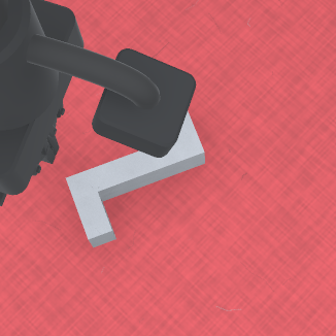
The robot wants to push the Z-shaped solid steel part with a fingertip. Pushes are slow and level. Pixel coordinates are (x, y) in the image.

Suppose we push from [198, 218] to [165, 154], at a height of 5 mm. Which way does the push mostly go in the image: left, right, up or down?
up

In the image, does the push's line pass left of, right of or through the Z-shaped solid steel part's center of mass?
Right of it

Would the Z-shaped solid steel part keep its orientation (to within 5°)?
No.
